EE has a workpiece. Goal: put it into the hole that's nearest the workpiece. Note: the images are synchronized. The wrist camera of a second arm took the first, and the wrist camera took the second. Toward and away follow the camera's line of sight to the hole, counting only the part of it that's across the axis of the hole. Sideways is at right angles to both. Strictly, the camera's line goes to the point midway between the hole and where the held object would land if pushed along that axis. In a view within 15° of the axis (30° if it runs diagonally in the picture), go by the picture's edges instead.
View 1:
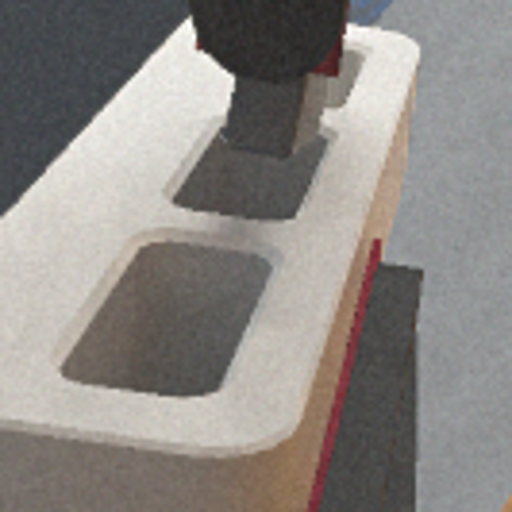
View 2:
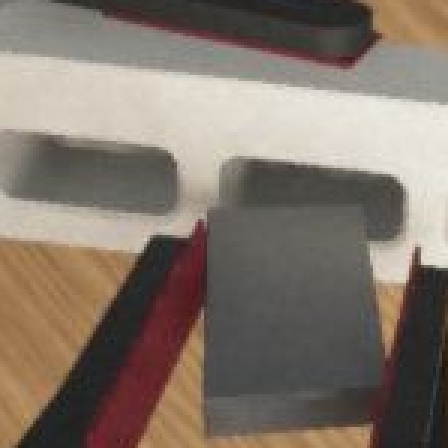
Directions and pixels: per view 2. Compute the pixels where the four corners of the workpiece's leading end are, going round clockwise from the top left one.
x=211, y=209, x=358, y=205, x=357, y=234, x=212, y=240
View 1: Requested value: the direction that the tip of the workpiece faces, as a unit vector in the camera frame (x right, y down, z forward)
[-0.23, 0.97, 0.08]
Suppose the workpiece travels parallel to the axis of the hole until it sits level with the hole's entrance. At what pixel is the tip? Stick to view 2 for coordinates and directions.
x=290, y=211
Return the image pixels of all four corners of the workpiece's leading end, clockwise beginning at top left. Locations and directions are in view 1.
x=225, y=146, x=259, y=131, x=310, y=143, x=284, y=160
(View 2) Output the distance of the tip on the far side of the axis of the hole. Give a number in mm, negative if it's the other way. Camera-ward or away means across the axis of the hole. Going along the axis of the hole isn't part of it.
2.6
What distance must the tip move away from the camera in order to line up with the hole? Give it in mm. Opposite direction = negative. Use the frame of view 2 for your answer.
-2.6
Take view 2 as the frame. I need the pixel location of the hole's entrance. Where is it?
x=310, y=203
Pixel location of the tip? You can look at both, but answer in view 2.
x=286, y=222
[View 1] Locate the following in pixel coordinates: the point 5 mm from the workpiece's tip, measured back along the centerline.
x=282, y=95
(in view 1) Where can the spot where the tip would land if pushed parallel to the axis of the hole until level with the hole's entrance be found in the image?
x=268, y=173
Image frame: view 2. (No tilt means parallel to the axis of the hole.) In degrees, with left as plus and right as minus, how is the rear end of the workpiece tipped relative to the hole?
-16.1°
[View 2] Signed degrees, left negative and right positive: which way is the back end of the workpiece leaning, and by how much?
+16.1°
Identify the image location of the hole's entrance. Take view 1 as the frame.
x=255, y=161
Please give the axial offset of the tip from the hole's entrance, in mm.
3.1 mm
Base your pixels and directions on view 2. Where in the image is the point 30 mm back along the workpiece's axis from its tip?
x=295, y=370
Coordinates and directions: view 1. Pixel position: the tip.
x=271, y=144
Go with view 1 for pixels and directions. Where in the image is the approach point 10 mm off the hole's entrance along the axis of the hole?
x=264, y=67
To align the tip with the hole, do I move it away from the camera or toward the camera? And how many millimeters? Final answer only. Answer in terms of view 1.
Away, 3.1 mm
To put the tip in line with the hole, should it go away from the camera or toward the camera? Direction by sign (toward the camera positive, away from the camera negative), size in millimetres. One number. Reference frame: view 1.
-3.1
